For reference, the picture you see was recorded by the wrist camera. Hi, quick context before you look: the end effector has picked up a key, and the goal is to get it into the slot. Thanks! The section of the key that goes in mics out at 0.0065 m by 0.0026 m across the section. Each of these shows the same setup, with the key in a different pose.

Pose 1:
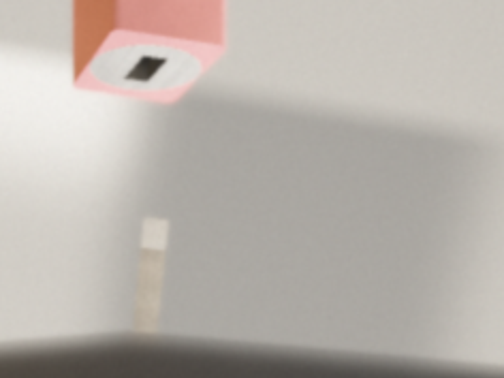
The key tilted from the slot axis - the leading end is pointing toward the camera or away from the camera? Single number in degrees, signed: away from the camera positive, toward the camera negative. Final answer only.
-17.1

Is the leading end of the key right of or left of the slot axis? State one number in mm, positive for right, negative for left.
1.2

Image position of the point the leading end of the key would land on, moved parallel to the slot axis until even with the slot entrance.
[156, 58]

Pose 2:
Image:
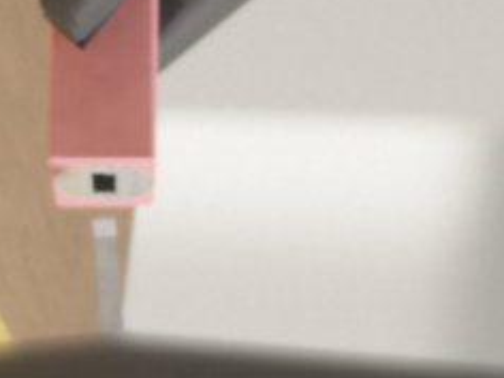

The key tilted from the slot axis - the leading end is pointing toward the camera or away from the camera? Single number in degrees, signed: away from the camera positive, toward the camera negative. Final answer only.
2.5

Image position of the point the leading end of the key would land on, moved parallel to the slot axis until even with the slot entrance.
[104, 174]

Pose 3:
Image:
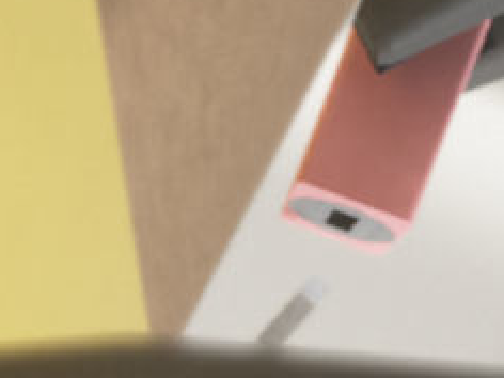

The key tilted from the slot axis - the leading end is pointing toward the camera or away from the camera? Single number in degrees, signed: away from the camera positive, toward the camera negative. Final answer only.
-0.4

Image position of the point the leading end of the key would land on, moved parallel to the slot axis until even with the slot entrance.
[340, 232]

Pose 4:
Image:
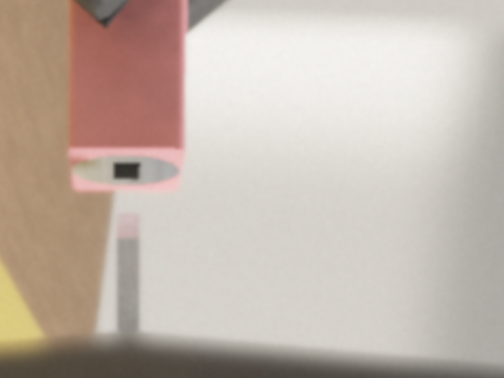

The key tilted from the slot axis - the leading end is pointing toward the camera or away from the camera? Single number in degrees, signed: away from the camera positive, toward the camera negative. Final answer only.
-7.6

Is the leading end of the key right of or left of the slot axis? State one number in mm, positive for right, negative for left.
0.2

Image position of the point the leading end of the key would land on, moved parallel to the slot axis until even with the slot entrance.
[128, 163]
